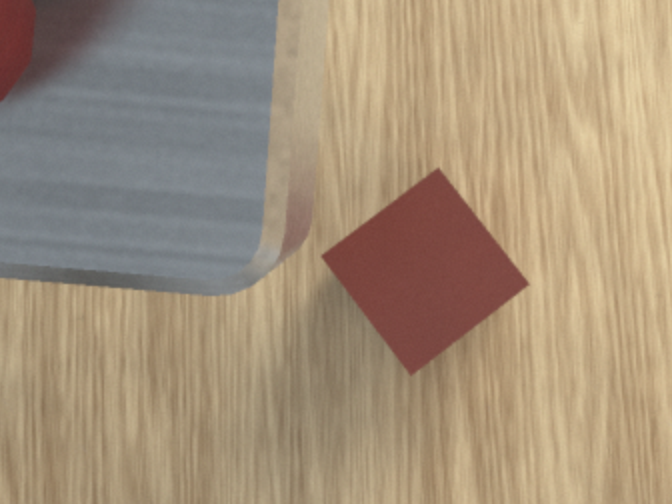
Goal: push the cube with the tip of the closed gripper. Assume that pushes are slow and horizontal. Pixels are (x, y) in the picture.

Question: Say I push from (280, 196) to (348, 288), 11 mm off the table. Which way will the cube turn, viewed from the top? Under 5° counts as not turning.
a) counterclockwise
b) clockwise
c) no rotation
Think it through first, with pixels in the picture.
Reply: In the picture, it goes mostly down.
The center of mass is at (422, 275).
The push's line passes left of the center of mass.
Pushing down, left of the center of mass, turns it counterclockwise.
Answer: a
